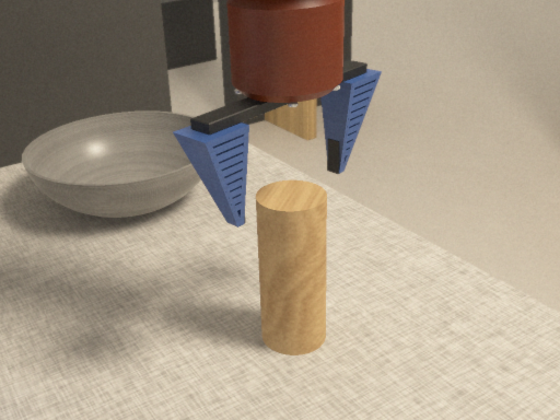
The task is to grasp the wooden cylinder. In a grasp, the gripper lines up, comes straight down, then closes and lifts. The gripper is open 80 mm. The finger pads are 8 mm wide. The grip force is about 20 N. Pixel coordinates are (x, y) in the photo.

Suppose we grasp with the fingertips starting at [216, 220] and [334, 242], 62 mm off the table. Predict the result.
A finger catches its edge, and pushes it aside.
